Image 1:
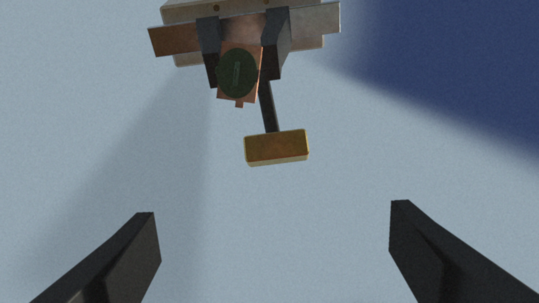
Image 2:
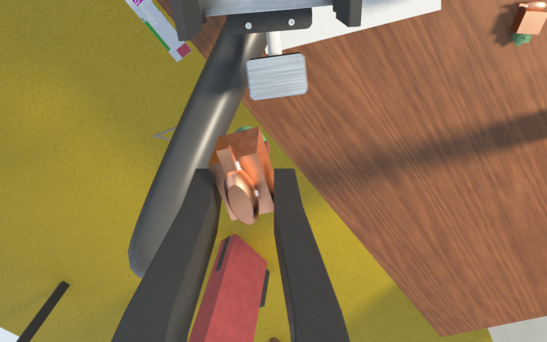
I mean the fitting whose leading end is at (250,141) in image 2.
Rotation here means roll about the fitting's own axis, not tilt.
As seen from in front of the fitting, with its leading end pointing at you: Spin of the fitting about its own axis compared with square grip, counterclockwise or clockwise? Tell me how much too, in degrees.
clockwise, 15°
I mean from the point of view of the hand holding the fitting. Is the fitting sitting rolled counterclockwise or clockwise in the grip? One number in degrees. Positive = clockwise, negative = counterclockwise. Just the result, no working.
-15
